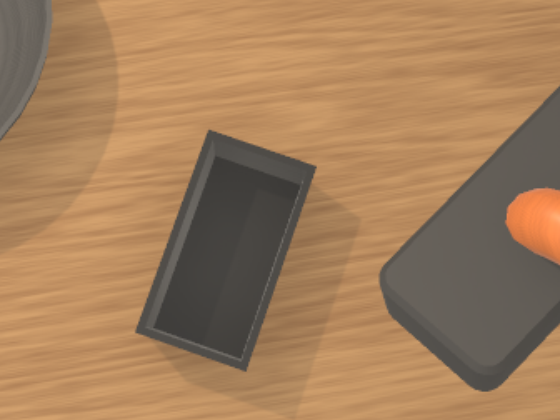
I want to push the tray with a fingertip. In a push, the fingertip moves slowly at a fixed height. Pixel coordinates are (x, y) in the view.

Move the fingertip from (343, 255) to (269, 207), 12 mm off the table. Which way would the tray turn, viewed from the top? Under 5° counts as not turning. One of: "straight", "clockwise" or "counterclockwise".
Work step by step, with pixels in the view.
In the view, it goes mostly left.
The center of mass is at (227, 253).
The push's line passes above the center of mass.
Pushing left, above the center of mass, turns it counterclockwise.
Answer: counterclockwise
